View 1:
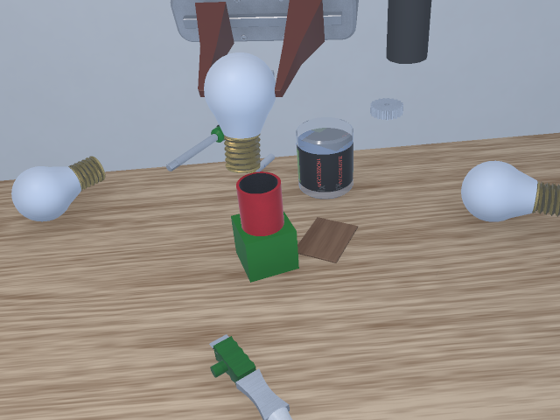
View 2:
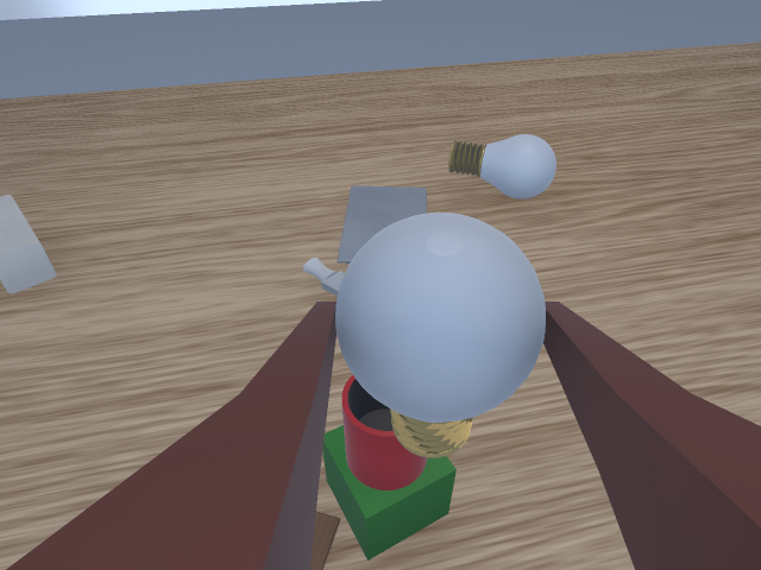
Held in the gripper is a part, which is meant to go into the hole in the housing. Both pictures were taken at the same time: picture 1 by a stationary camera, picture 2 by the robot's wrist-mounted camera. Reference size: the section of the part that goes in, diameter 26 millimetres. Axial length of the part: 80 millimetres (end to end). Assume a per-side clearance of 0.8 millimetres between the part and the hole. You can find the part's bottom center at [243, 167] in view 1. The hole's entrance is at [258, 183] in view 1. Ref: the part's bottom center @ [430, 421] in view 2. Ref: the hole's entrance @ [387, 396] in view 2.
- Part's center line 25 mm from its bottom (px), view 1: [241, 133]
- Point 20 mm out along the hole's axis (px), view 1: [255, 158]
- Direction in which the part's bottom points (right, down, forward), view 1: [0.00, 0.90, 0.44]
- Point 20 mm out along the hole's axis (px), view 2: [388, 358]
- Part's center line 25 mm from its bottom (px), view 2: [433, 381]
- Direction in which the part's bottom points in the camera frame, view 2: [0.04, 0.65, 0.76]
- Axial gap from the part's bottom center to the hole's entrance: 4.9 mm
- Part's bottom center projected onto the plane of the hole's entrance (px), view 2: [429, 429]
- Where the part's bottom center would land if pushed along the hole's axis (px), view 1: [243, 172]

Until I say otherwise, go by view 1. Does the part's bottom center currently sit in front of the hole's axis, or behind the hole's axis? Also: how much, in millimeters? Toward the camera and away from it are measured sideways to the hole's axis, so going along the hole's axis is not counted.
16.5 mm behind

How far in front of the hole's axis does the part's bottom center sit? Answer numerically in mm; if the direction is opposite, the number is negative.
-16.5

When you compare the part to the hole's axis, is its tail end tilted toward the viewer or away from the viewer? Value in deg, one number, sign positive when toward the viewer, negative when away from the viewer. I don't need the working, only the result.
-8.1

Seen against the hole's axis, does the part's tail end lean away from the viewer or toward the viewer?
Away
